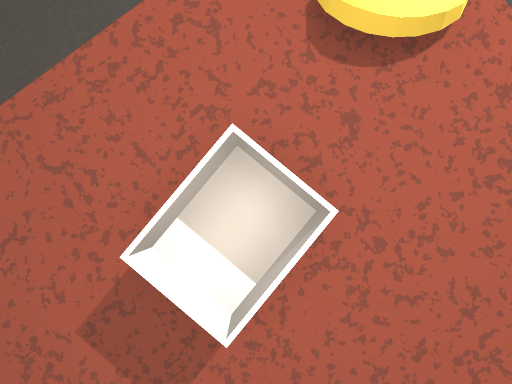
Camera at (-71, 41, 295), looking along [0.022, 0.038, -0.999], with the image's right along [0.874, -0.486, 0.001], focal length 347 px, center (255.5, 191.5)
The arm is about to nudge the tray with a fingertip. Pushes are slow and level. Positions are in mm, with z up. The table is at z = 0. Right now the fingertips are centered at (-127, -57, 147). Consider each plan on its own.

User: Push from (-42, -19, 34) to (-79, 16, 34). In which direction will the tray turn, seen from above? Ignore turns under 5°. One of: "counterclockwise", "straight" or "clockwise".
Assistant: straight

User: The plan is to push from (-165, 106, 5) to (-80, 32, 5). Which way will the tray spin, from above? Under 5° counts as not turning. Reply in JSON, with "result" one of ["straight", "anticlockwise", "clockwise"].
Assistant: {"result": "clockwise"}

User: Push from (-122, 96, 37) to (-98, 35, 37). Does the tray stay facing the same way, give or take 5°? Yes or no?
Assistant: Yes

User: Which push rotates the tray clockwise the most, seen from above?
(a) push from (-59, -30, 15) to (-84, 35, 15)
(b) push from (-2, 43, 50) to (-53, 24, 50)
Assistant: (b)

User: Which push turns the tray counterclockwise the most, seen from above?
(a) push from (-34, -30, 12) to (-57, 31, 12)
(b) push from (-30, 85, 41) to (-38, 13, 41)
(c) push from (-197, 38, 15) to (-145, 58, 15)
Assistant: (a)
